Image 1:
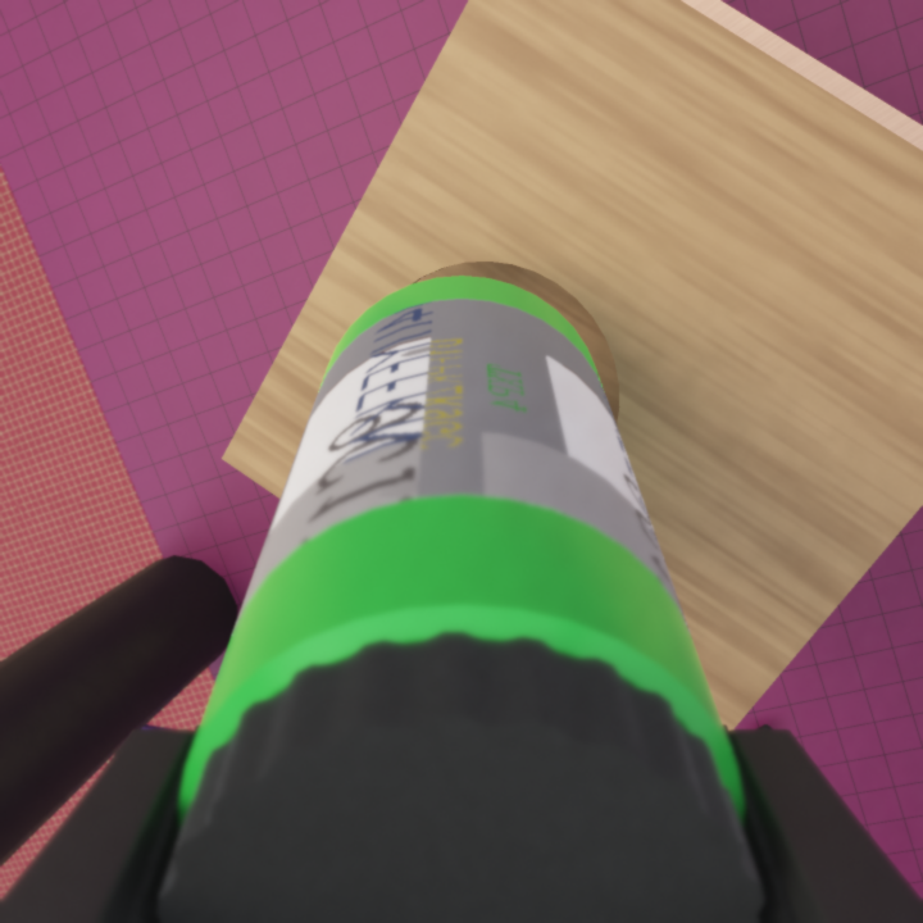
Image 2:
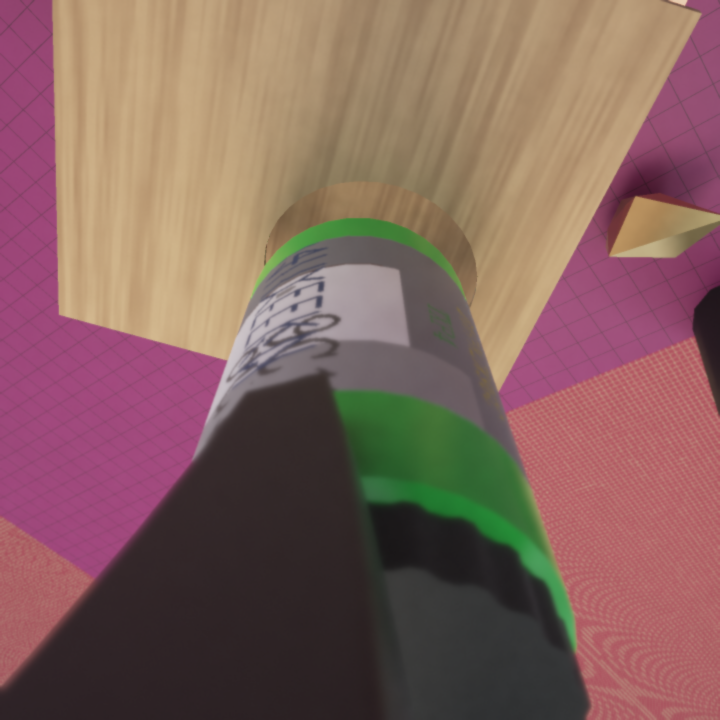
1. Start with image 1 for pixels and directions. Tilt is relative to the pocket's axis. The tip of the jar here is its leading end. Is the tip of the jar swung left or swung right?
It's swung left.
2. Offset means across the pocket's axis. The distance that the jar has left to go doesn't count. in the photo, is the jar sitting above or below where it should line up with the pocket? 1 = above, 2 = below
1
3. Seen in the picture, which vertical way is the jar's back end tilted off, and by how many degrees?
Down, 11°
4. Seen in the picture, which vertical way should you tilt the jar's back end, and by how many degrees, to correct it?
Up, 11°
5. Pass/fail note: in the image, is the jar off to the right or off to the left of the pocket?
Off to the left
